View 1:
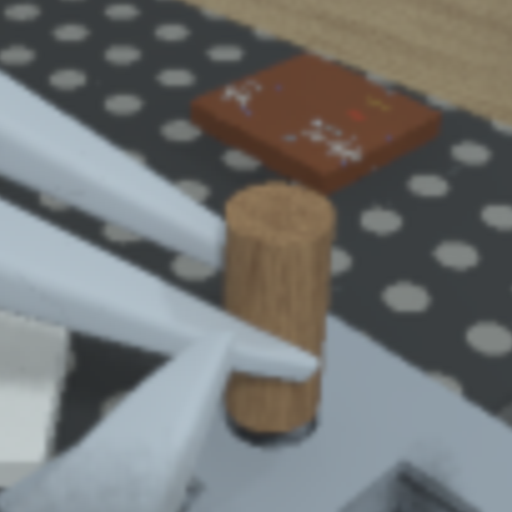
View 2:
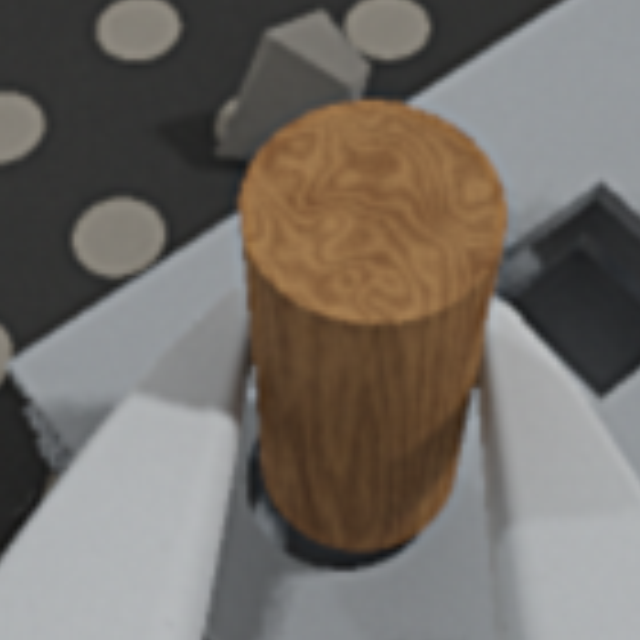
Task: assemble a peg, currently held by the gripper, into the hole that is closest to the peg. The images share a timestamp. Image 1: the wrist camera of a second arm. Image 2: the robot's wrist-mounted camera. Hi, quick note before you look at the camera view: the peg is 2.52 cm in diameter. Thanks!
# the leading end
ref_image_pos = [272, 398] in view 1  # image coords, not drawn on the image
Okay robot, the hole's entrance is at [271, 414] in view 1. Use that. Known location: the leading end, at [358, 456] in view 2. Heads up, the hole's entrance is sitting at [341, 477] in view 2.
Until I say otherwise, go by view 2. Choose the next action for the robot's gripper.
Move the peg 2.2 mm left. Then guide it straight in.
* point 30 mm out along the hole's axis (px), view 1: [275, 327]
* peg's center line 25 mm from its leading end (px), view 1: [275, 324]
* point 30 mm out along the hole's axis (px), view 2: [344, 376]
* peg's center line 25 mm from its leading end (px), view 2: [363, 367]
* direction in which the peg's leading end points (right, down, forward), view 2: [0.04, 0.55, 0.84]
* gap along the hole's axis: 7.8 mm
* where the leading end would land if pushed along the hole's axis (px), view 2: [357, 480]
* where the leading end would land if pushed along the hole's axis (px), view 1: [271, 420]
